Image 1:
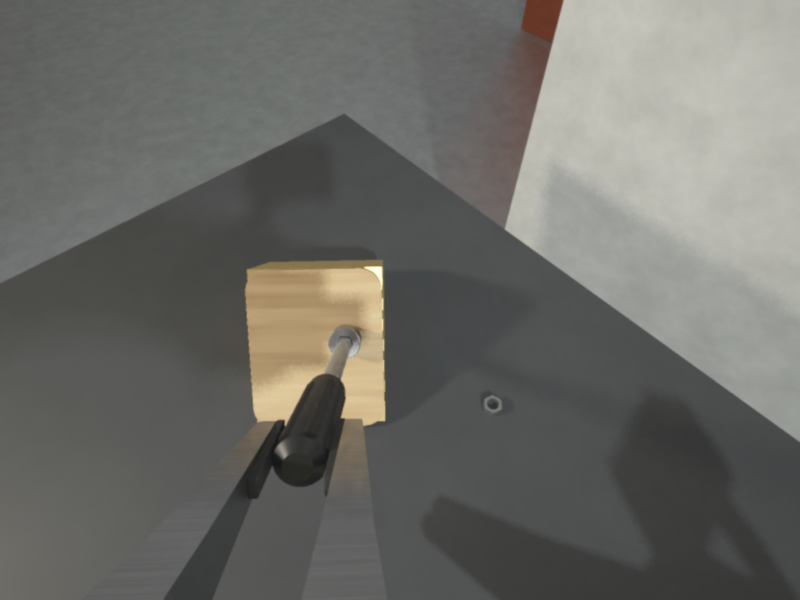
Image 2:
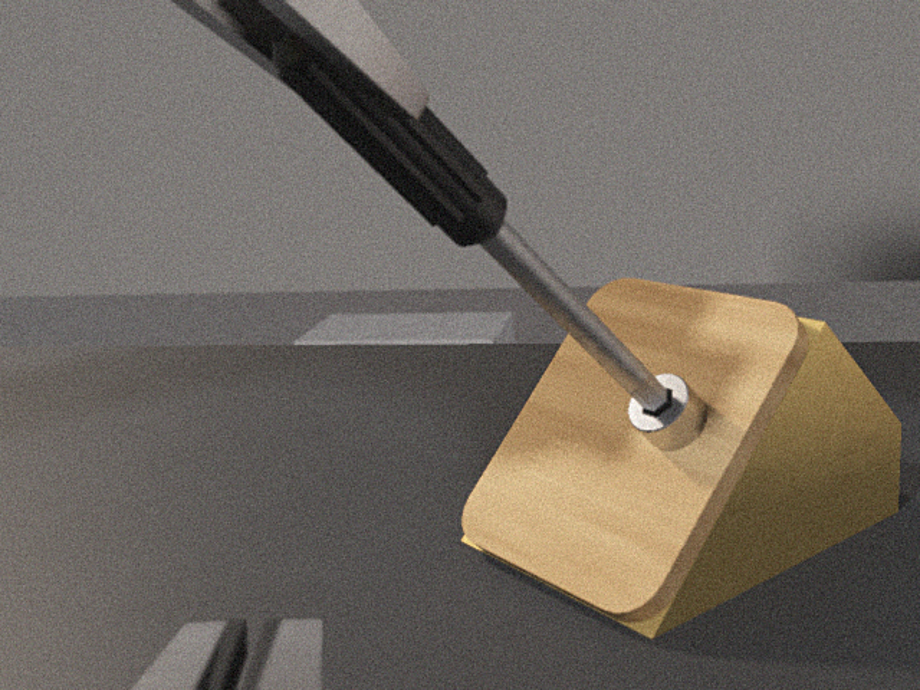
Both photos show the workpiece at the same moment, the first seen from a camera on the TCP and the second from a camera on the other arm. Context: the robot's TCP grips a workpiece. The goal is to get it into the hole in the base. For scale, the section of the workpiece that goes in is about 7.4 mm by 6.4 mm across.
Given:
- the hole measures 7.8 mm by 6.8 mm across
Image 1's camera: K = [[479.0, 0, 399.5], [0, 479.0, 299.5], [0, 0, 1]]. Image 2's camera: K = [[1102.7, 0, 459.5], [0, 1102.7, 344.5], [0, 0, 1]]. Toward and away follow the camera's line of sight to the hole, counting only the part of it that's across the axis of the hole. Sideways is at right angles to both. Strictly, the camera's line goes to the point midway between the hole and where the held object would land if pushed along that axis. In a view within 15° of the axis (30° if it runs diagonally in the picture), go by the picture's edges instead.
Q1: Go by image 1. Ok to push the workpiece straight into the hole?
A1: Yes. It's lined up and straight, so push it straight in.
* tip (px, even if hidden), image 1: (344, 344)
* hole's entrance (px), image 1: (344, 343)
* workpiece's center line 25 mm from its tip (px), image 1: (339, 357)
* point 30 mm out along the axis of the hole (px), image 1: (338, 360)
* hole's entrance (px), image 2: (657, 401)
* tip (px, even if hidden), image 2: (655, 399)
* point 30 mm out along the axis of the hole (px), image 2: (590, 334)
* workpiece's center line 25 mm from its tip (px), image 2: (600, 342)
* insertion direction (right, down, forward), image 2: [0.61, 0.54, 0.58]
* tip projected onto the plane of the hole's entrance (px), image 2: (657, 401)
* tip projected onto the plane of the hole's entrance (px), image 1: (344, 343)
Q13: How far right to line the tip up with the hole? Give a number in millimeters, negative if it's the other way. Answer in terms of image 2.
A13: -0.1
